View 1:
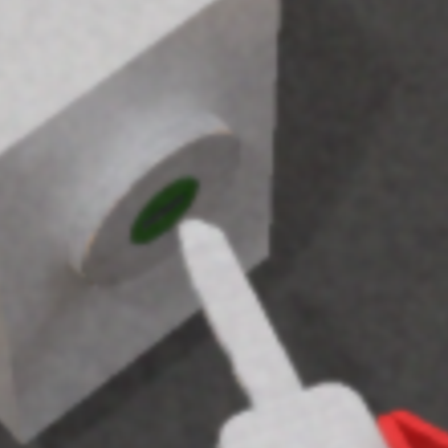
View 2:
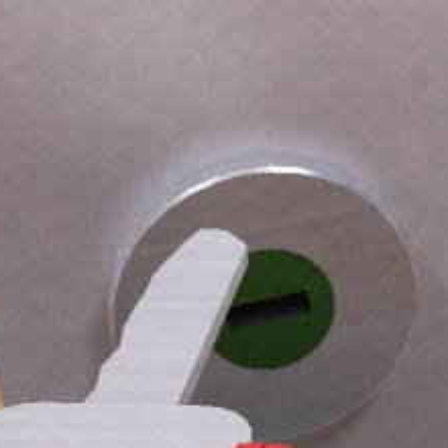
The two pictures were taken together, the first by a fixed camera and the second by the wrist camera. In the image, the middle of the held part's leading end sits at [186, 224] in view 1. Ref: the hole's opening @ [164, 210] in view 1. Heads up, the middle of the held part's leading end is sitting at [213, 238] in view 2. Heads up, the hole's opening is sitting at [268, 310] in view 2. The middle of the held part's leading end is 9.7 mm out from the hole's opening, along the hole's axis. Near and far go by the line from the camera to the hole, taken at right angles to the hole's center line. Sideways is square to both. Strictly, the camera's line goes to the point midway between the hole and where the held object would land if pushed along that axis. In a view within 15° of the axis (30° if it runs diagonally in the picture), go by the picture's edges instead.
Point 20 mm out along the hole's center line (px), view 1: [254, 302]
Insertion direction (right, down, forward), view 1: [-0.63, -0.62, 0.46]
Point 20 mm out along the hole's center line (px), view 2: [291, 409]
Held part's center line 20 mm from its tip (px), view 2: [158, 350]
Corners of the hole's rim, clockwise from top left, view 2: [224, 307], [307, 289], [311, 312], [229, 330]
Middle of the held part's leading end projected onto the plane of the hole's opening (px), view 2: [205, 197]
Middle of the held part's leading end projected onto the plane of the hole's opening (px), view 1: [142, 179]
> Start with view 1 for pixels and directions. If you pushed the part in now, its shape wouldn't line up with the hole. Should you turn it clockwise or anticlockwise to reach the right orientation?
Turn it anticlockwise.
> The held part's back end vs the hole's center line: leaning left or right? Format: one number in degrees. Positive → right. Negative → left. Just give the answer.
-16
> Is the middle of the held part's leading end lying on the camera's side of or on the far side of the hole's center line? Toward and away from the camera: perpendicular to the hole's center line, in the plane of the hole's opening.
Camera's side
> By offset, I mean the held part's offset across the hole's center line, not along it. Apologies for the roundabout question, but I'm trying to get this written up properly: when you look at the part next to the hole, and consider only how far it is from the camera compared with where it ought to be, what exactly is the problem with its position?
It's too close to the camera
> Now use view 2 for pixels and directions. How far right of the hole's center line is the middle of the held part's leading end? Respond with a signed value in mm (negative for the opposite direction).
-3.7
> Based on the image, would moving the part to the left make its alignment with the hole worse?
Yes
